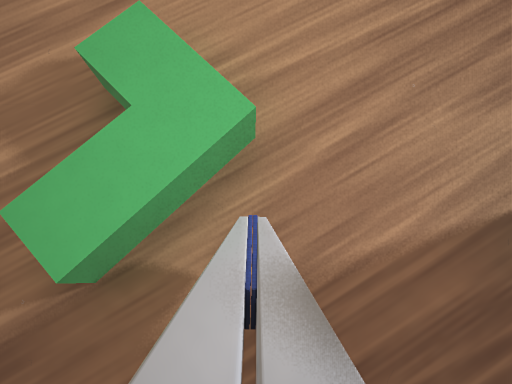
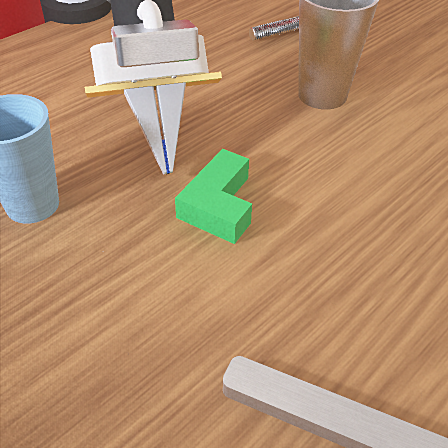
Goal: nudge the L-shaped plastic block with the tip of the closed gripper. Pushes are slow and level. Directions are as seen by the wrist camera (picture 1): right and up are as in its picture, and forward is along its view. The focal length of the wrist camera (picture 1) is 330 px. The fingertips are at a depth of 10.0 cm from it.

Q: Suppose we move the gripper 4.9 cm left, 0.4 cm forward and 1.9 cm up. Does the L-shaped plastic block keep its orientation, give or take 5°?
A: No
